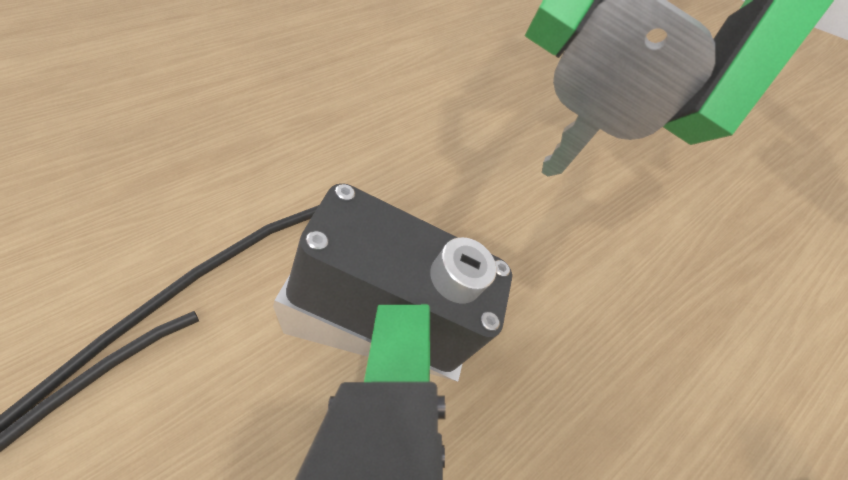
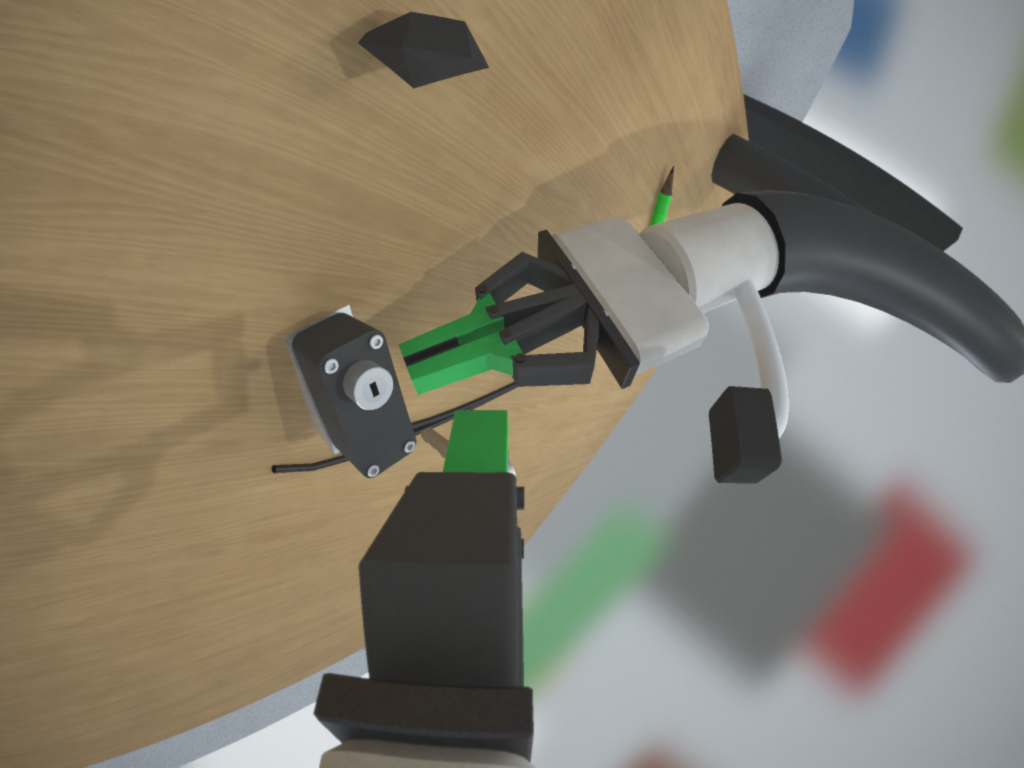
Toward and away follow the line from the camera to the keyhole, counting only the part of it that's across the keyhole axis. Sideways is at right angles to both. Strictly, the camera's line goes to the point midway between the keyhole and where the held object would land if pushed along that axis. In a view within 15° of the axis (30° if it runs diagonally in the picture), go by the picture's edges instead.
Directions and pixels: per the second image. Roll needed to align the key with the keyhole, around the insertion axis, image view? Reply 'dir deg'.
ccw 8.4
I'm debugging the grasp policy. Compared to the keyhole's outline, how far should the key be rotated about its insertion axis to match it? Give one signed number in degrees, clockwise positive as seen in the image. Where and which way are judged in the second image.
-8.4°
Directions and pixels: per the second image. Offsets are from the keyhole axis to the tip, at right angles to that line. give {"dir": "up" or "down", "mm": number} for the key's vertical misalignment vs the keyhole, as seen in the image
{"dir": "down", "mm": 2.6}
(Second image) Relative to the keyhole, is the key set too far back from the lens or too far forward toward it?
Too far forward toward the lens, 2.5 mm.
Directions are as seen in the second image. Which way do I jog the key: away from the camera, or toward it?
away
